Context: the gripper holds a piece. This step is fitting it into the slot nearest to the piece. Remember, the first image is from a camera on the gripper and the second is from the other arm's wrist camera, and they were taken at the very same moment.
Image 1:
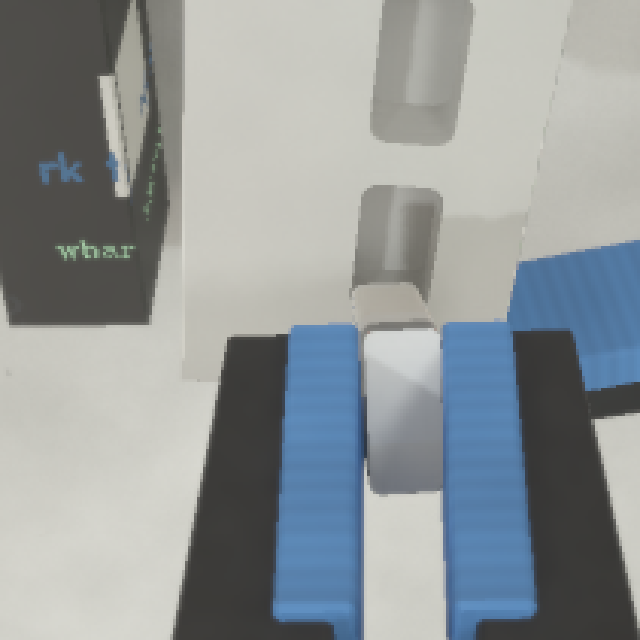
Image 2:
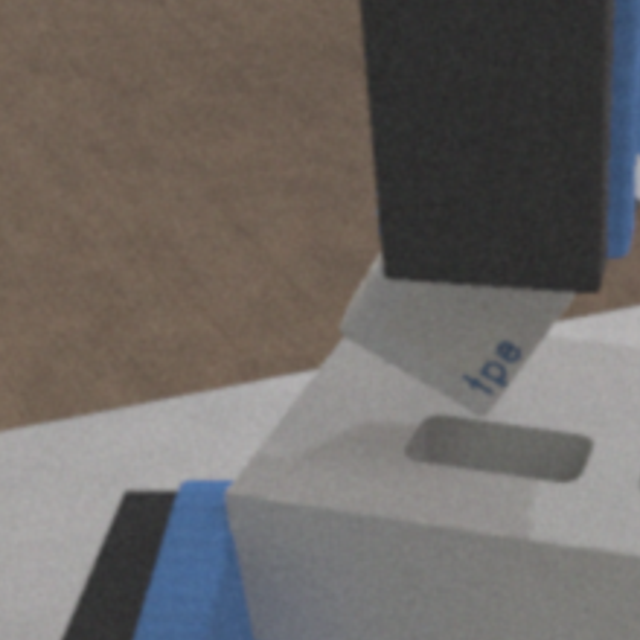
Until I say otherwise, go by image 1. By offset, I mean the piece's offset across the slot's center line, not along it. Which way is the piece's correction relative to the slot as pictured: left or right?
Right
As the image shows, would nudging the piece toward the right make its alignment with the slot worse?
No
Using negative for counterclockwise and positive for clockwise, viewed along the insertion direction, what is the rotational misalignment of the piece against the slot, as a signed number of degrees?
-7°
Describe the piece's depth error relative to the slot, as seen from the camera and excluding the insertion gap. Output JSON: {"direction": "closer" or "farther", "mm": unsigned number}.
{"direction": "farther", "mm": 7}
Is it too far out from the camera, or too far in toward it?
Too far out from the camera, 7 mm.
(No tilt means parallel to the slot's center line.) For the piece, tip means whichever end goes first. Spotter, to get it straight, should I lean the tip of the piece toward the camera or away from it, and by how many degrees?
Toward the camera, 31°
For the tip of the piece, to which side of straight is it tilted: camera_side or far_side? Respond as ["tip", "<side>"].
["tip", "far_side"]
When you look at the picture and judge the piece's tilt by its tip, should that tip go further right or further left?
The tip should go further right.
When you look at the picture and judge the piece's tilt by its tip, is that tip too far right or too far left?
The tip is too far left.
